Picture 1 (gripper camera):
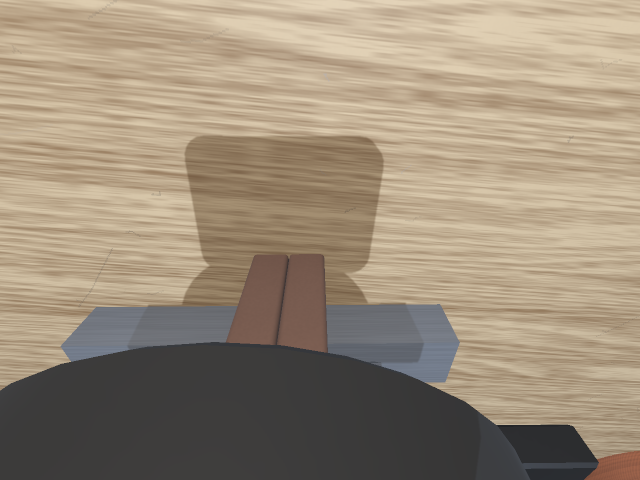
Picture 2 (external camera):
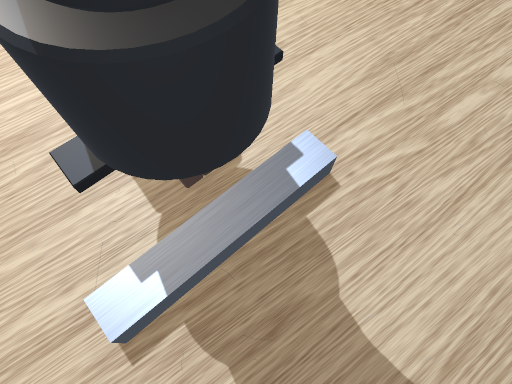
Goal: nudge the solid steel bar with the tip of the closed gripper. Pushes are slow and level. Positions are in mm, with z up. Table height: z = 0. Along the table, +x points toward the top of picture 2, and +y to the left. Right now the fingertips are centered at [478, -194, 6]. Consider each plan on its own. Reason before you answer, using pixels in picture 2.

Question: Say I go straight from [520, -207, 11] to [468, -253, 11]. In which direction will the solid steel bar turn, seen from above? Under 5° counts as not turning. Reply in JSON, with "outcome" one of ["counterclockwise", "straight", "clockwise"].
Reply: Center of mass: [224, 227]
Path: [224, 108] to [302, 183]
Looking along the push, its line passes 49 mm left of the center of mass.
Pushing on the left turns it clockwise.
Answer: {"outcome": "clockwise"}

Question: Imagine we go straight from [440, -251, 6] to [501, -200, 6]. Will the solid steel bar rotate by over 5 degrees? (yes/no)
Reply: Center of mass: [224, 227]
Path: [301, 233] to [212, 138]
Looking along the push, its line passes 30 mm right of the center of mass.
Pushing on the right turns it counterclockwise.
Answer: yes
